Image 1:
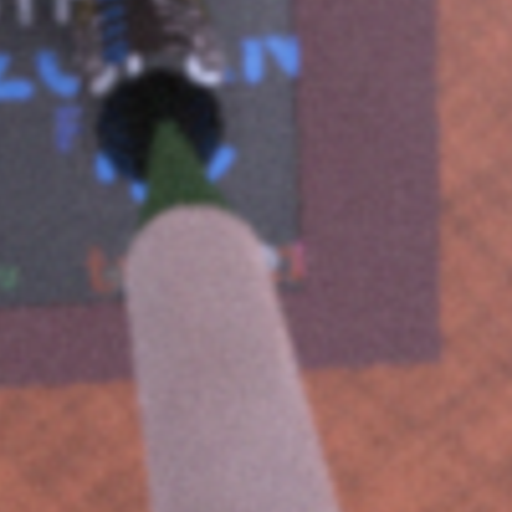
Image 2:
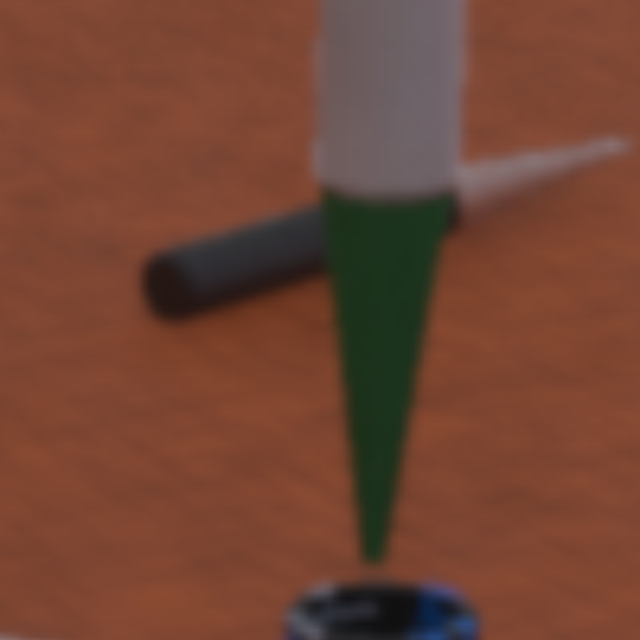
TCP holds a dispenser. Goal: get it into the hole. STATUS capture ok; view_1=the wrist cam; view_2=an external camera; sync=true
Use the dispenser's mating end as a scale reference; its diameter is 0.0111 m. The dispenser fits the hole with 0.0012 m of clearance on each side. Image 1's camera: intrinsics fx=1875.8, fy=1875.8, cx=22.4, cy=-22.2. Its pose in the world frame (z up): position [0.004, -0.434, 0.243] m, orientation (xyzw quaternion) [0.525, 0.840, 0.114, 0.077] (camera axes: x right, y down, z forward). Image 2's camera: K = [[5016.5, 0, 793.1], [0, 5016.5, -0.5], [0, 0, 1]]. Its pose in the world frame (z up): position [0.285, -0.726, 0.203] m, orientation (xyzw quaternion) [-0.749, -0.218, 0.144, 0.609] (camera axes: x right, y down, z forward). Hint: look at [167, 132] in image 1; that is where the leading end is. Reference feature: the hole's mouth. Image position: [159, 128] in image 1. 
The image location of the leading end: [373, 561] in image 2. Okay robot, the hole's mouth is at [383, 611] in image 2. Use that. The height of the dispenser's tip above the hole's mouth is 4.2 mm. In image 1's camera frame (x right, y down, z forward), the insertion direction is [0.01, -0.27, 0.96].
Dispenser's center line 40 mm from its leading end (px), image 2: [389, 99]
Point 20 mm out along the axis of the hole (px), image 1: [172, 202]
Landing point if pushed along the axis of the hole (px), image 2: [371, 608]
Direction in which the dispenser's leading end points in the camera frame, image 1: [0.00, -0.27, 0.96]
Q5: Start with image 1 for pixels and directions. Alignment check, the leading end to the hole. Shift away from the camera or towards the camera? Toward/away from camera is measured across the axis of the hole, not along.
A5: Away
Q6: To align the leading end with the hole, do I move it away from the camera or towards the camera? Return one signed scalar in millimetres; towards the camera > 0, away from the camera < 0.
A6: -1.0
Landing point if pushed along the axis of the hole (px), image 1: [164, 118]
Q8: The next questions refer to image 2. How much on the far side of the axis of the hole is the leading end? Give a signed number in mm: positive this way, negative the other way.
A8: 0.6
